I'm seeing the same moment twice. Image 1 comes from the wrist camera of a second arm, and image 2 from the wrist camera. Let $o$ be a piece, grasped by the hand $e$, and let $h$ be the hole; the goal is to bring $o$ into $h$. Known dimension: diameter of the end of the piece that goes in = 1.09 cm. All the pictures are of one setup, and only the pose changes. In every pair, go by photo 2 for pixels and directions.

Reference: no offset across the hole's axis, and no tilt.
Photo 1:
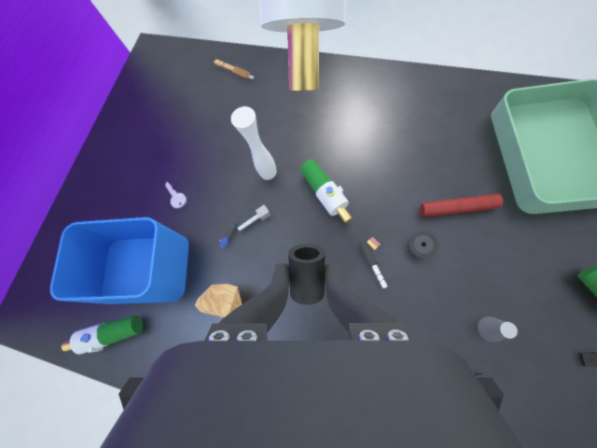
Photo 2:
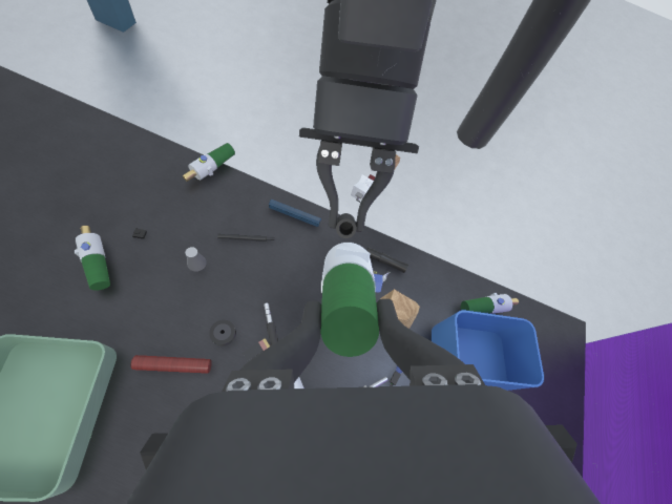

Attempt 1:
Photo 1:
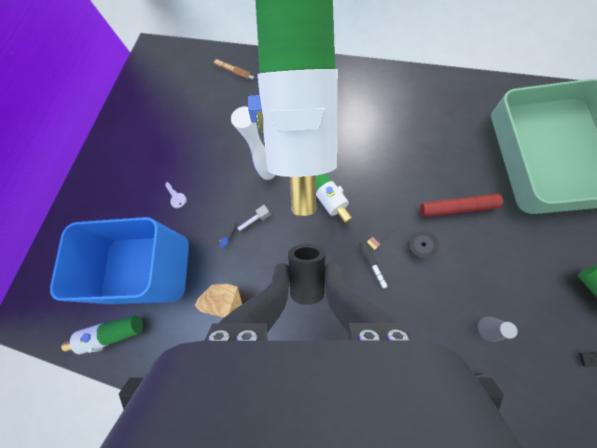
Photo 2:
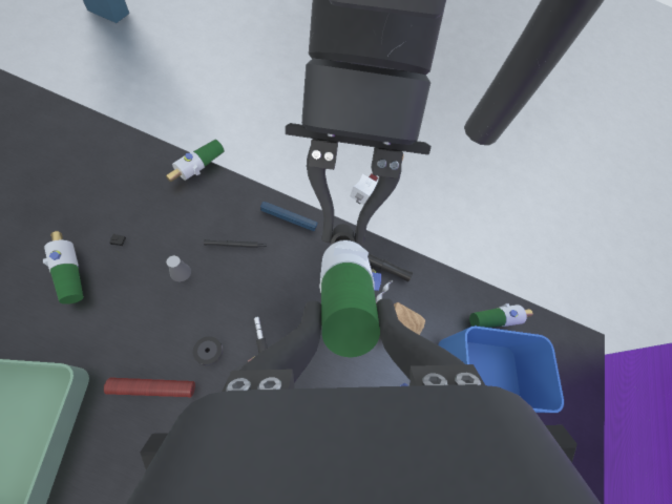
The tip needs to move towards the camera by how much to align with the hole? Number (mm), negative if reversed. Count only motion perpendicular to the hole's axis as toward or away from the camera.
-1.2

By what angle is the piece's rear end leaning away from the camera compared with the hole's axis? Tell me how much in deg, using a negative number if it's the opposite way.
0

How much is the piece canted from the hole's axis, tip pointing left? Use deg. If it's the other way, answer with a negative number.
2
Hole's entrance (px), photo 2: [342, 243]

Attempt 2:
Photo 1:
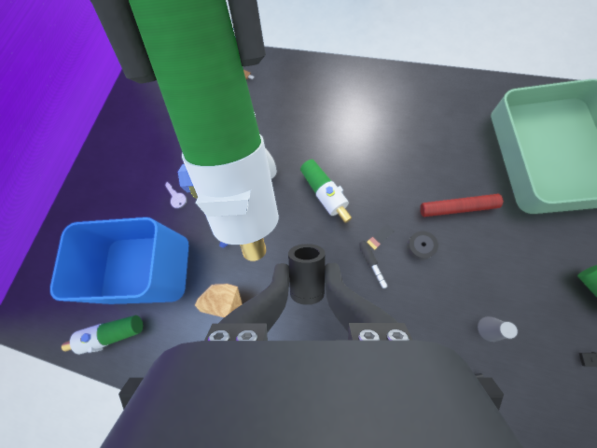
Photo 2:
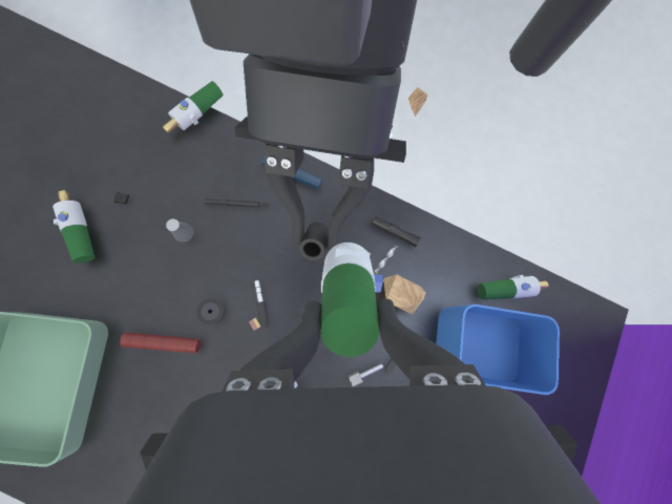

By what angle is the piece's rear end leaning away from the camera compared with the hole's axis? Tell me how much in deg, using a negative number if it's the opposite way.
-16

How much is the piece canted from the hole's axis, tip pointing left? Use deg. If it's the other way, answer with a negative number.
3
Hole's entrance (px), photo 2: [312, 249]
